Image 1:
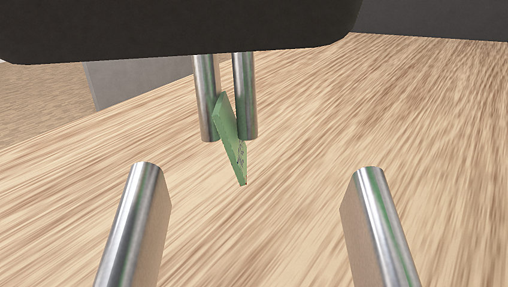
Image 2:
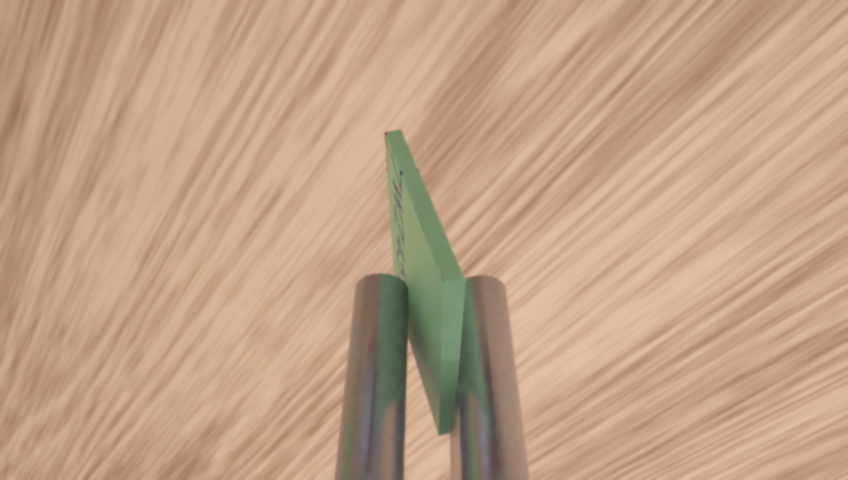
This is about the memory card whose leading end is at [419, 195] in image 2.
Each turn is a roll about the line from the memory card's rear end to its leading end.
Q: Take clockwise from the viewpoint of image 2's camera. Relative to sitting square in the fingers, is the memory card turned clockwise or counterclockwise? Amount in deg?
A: 16° counterclockwise
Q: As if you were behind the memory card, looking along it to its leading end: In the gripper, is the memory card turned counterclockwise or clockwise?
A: clockwise
